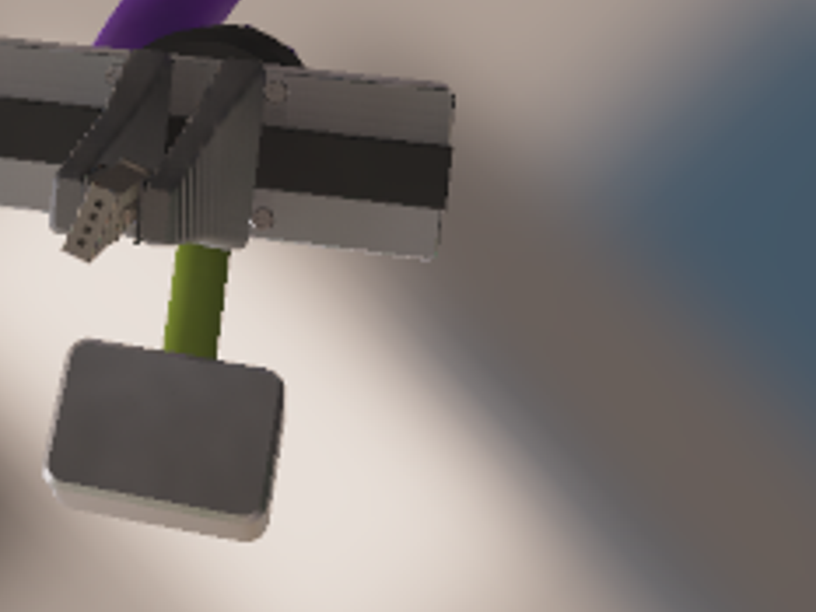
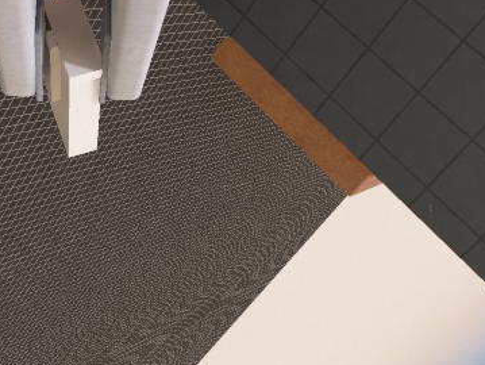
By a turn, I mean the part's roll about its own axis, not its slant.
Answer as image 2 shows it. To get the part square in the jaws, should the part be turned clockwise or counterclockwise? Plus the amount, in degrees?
clockwise, 19 degrees

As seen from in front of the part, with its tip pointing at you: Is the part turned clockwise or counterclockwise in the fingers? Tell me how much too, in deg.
clockwise, 19 degrees

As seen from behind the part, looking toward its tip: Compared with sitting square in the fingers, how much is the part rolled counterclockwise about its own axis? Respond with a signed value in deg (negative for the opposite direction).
19
